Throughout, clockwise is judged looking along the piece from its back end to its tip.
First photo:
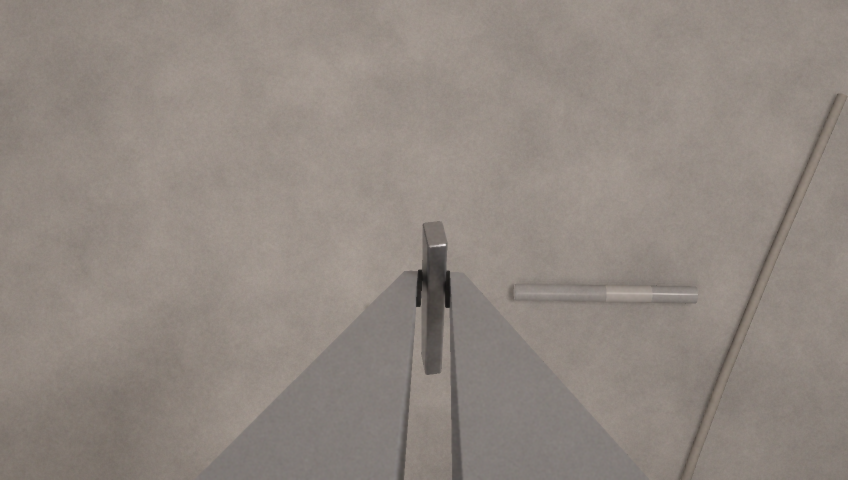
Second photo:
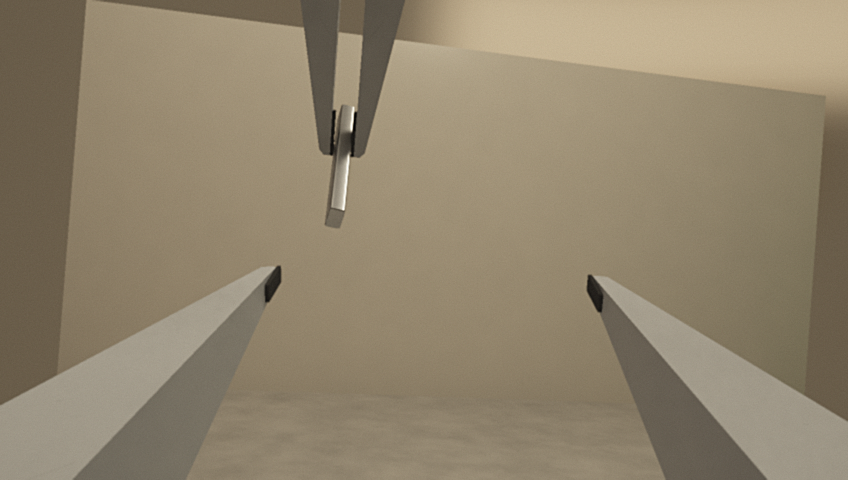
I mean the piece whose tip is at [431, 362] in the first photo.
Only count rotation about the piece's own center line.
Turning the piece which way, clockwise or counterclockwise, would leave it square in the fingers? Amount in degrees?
10.9° clockwise
